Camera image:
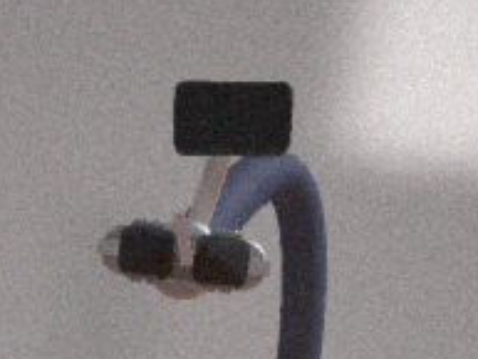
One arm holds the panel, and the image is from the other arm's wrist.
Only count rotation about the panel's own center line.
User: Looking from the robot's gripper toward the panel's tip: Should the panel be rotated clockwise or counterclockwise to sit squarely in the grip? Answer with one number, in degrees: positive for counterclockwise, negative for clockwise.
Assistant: 17
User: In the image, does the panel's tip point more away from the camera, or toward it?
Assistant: toward
